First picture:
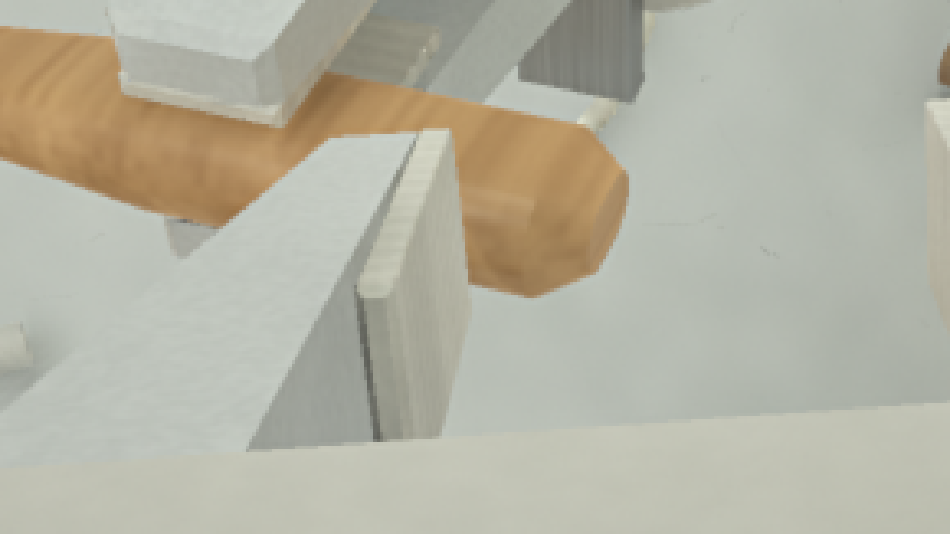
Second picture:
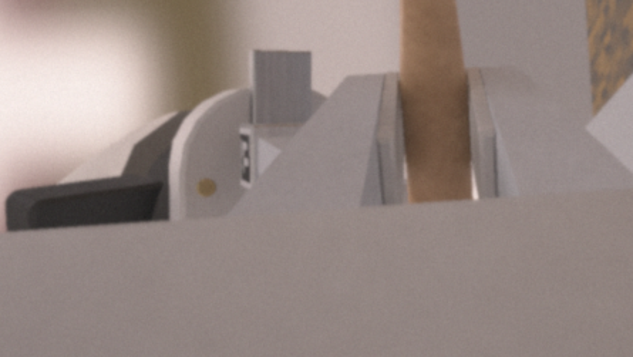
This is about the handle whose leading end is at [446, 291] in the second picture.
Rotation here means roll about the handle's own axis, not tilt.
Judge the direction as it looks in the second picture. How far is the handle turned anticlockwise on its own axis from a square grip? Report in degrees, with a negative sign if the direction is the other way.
4.1

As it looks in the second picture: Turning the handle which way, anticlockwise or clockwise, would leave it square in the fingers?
clockwise

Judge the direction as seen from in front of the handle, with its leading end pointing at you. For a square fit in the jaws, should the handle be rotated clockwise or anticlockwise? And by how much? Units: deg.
4.1 degrees anticlockwise

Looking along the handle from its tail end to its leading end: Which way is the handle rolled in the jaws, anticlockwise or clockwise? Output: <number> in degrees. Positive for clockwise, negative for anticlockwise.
-4.1
